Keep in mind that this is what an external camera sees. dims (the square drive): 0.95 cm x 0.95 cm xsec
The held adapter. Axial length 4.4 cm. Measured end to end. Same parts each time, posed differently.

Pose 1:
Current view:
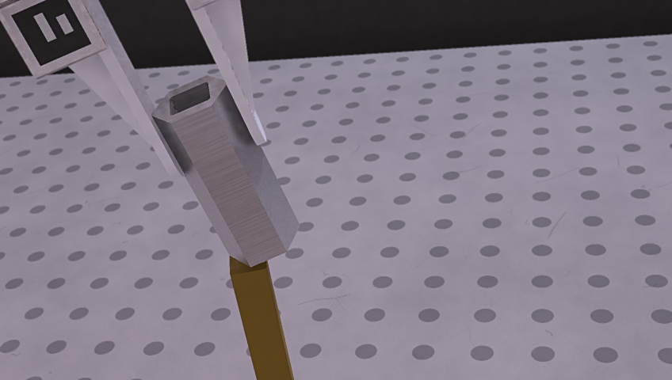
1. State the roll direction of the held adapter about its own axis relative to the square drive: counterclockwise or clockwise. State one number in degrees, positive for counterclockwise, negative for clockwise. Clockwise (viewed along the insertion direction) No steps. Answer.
3

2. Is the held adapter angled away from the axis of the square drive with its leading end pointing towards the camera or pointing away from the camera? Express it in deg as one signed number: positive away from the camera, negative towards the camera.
2
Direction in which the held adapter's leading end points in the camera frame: [0.35, 0.77, 0.53]
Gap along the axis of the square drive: 5.1 mm

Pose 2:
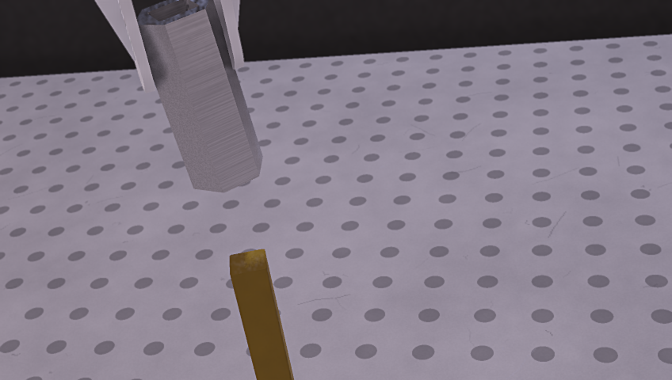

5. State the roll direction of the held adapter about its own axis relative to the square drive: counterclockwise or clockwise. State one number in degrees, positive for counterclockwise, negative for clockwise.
22

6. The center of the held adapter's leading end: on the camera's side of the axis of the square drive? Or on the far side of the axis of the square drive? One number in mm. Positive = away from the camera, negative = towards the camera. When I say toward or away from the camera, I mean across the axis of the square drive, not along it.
7.2
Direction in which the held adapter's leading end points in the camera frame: [0.23, 0.83, 0.50]
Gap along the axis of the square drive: 22.5 mm

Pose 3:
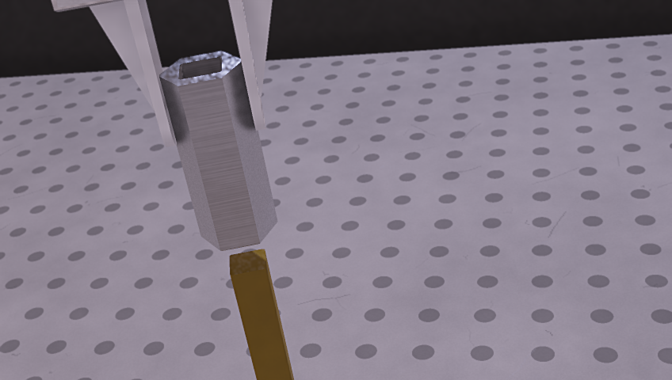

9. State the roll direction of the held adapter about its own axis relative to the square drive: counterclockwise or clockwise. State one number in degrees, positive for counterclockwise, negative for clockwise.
0

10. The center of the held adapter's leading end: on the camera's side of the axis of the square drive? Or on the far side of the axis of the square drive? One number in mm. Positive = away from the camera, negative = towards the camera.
-0.1

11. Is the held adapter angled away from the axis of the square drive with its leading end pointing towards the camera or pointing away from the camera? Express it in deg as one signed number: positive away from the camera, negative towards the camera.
0
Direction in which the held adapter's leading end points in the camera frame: [0.15, 0.86, 0.49]
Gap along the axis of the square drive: 9.9 mm

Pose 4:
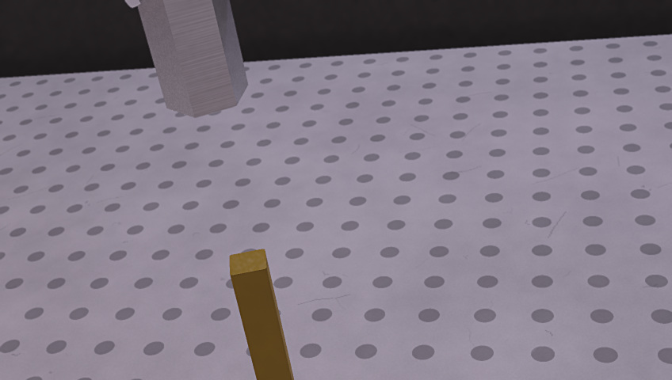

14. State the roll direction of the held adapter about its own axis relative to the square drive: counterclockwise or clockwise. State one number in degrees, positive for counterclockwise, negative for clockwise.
12

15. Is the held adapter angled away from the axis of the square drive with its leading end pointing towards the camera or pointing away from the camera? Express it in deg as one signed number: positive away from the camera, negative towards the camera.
4
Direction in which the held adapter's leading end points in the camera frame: [0.14, 0.82, 0.55]
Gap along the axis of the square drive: 46.8 mm

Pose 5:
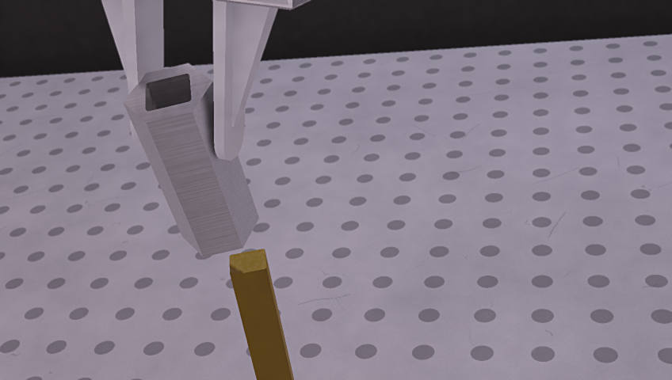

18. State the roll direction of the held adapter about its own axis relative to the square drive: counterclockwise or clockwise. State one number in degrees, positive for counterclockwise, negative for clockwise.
0

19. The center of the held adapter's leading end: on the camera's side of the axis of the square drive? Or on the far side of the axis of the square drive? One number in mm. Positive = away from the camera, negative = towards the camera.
-1.8

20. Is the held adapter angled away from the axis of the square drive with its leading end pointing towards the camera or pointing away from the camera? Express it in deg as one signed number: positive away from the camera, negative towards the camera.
15
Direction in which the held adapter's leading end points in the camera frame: [0.16, 0.69, 0.71]
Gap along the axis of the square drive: 12.8 mm

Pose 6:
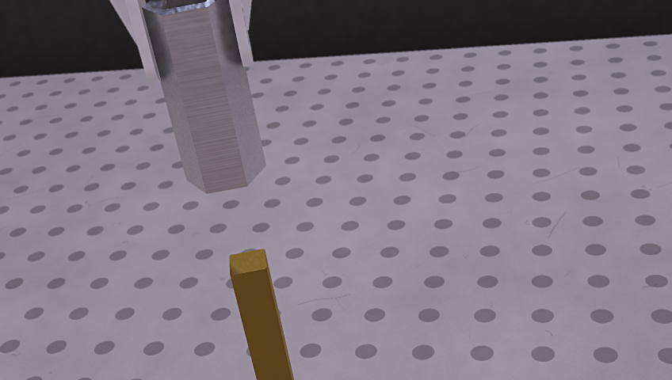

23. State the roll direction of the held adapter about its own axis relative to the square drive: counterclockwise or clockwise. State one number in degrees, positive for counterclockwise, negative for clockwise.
0

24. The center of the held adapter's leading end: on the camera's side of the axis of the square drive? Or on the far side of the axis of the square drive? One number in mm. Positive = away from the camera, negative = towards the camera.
0.0

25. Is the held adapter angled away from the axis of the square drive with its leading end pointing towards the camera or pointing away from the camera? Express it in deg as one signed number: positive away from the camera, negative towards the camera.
0
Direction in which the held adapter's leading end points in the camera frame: [0.15, 0.85, 0.50]
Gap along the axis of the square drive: 26.3 mm

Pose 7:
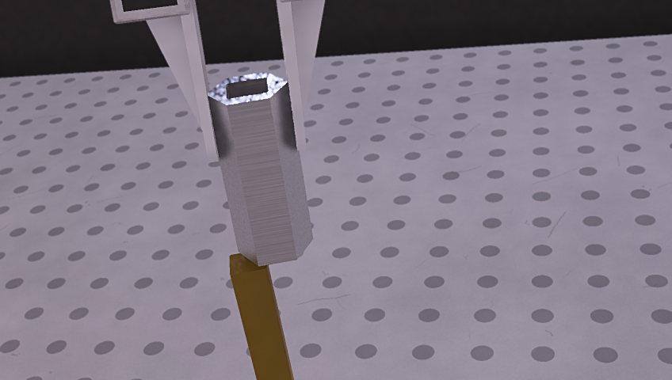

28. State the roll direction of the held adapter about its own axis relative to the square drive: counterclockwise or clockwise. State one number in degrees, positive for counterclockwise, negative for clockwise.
0

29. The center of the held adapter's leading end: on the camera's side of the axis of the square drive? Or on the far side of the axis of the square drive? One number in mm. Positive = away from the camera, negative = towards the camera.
1.1

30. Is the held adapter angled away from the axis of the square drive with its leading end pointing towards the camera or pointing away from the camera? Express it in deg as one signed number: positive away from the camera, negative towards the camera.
-1
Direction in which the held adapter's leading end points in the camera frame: [0.12, 0.87, 0.48]
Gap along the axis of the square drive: 1.9 mm

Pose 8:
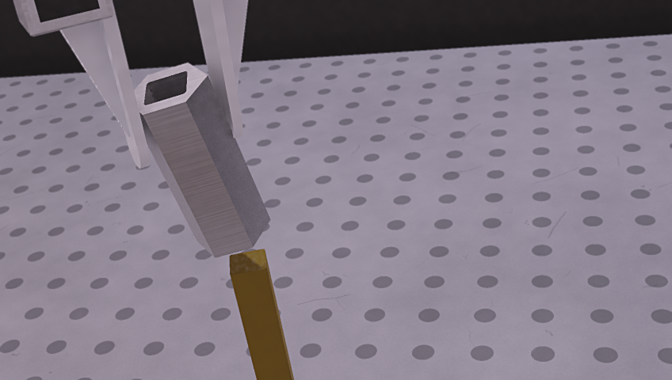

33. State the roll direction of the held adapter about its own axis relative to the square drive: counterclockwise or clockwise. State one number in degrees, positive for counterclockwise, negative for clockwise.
-3

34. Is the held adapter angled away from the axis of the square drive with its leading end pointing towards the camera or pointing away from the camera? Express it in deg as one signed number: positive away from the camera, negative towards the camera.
7
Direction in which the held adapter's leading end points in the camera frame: [0.27, 0.75, 0.61]
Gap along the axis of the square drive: 9.9 mm
